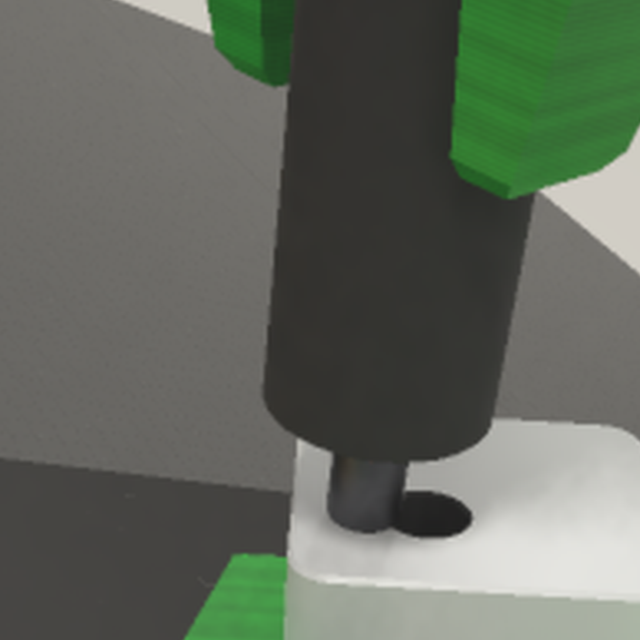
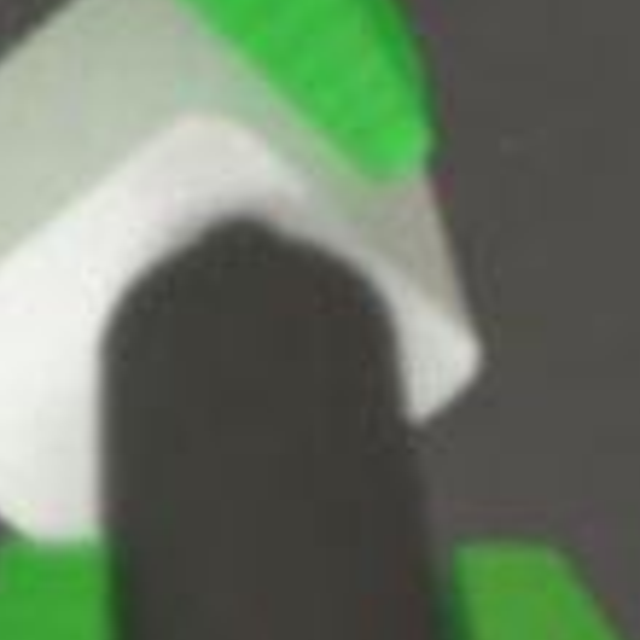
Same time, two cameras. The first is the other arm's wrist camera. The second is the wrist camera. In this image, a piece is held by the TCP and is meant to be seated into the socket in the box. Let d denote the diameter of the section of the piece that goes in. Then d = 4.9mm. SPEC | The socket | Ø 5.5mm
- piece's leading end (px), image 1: x=363, y=512
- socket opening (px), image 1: x=426, y=514
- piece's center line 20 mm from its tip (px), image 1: x=402, y=219
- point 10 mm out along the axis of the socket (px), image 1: x=440, y=374
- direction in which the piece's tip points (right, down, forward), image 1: [-0.11, 0.80, 0.58]
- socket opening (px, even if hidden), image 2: x=187, y=307
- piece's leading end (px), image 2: x=239, y=252
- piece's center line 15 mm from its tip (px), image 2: x=255, y=449
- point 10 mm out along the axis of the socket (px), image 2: x=208, y=435
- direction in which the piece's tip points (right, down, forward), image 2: [-0.03, -0.68, 0.74]
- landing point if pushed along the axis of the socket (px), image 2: x=239, y=249
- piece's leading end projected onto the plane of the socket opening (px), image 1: x=362, y=516

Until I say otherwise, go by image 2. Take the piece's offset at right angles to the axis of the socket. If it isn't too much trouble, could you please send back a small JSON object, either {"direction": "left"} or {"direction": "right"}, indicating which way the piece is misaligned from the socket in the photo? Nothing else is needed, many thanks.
{"direction": "right"}

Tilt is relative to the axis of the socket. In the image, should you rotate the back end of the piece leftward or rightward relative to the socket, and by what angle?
Rightward, 4°

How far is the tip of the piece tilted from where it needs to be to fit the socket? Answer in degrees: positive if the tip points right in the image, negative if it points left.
+4°

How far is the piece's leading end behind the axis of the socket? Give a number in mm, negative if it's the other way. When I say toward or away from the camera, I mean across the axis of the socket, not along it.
-2.9

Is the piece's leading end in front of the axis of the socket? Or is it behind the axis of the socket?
in front
